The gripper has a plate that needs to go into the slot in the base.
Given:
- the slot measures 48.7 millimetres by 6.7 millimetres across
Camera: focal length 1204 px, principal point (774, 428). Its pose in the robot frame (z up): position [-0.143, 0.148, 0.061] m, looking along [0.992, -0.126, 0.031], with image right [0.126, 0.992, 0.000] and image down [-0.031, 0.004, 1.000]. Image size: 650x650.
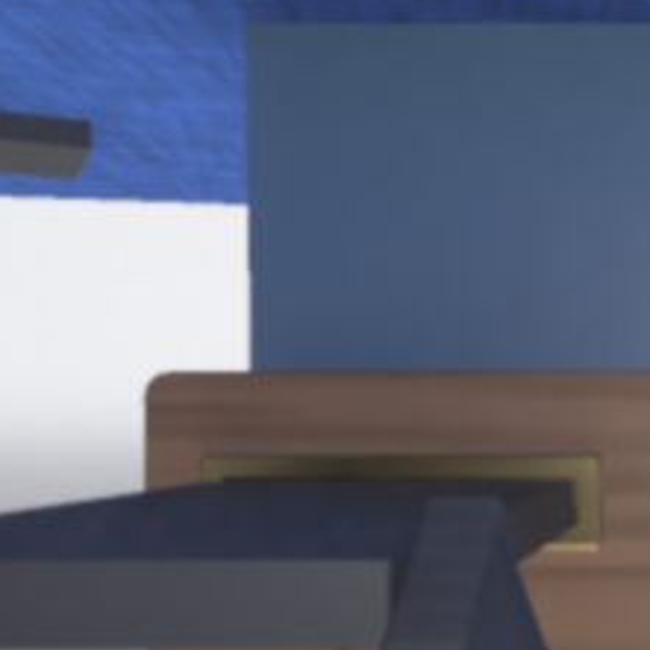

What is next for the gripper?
It's lined up and straight, so push it straight in.
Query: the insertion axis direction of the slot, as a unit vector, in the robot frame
[0.99, -0.13, 0.00]
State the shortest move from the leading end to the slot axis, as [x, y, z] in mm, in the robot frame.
[0.0, 0.0, 0.0]
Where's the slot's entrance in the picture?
(400, 501)
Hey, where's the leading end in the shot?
(393, 503)
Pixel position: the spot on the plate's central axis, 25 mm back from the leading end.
(324, 523)
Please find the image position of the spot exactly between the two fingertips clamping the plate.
(146, 561)
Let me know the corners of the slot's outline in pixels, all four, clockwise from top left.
(222, 477), (577, 477), (578, 526), (222, 526)
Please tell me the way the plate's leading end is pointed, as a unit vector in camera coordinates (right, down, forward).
[0.00, -0.03, 1.00]
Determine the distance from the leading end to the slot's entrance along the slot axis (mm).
3
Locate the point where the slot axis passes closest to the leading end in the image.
(393, 503)
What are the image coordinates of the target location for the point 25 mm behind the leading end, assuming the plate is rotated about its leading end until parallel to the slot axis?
(324, 524)
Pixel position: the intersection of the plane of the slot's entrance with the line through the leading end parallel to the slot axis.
(399, 502)
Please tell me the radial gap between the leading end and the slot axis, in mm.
0
